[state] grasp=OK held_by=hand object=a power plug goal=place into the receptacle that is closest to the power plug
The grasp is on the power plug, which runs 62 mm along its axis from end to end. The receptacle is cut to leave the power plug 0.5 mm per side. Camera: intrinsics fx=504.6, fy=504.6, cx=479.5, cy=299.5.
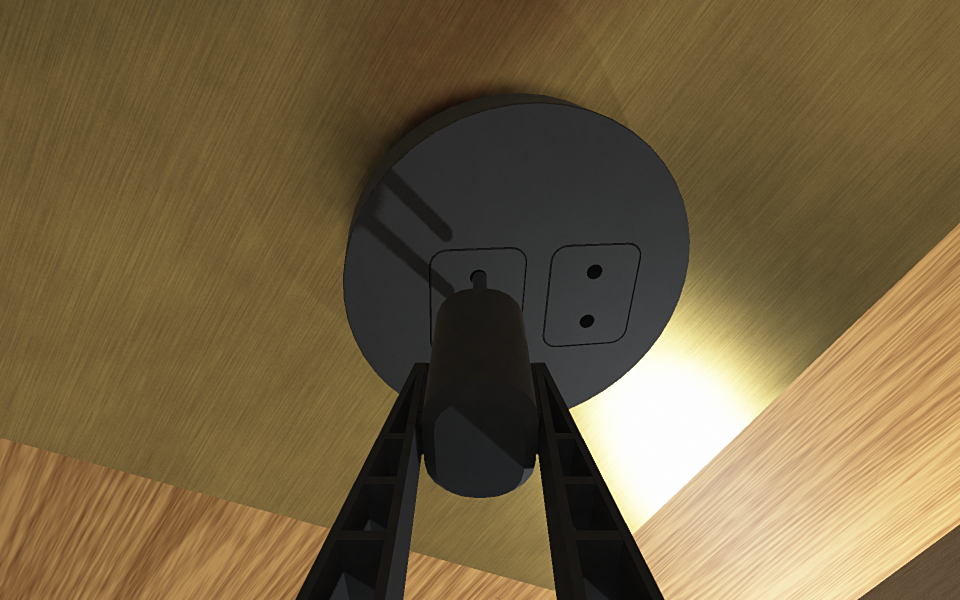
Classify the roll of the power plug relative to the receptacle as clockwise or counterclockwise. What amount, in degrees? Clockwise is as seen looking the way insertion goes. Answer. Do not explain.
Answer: 1.9 degrees counterclockwise
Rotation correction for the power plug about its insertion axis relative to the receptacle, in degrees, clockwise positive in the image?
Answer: +1.9
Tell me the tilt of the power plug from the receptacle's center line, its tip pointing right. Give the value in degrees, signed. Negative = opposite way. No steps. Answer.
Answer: 9.5
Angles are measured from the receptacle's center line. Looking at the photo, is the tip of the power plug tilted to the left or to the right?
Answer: To the right.
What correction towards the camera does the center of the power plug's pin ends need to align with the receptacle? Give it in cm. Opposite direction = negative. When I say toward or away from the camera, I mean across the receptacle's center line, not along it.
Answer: -0.33
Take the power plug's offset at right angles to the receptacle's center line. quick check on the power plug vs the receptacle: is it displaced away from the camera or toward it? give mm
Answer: toward the camera, 3.3 mm
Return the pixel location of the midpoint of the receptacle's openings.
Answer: [477, 303]
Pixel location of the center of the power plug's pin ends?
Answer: [479, 304]
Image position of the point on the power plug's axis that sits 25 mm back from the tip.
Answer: [479, 350]
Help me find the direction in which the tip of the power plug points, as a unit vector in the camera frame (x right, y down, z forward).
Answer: [0.00, -0.48, 0.88]
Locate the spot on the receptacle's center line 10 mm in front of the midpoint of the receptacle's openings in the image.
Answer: [482, 318]
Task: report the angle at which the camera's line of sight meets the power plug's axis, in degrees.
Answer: 29.3
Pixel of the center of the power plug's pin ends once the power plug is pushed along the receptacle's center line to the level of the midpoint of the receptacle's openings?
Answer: [476, 294]
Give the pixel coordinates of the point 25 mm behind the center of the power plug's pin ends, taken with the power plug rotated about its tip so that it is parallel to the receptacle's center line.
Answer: [495, 349]
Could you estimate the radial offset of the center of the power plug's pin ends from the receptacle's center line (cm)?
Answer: 0.33
